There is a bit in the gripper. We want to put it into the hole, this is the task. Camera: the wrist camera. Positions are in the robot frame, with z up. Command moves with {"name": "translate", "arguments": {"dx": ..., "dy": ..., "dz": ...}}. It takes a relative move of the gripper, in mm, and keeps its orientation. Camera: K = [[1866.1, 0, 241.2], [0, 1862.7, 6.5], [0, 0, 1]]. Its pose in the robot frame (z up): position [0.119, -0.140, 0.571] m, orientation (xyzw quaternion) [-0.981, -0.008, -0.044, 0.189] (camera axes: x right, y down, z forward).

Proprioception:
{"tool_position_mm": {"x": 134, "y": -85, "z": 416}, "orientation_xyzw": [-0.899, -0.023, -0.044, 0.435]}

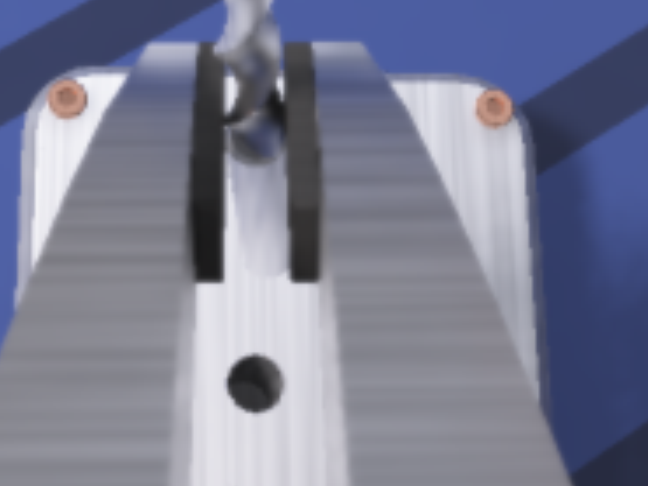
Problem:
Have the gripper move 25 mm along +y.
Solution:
{"name": "translate", "arguments": {"dx": 0, "dy": 25, "dz": 0}}
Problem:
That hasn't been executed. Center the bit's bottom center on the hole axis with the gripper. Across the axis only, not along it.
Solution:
{"name": "translate", "arguments": {"dx": 2, "dy": -7, "dz": 0}}
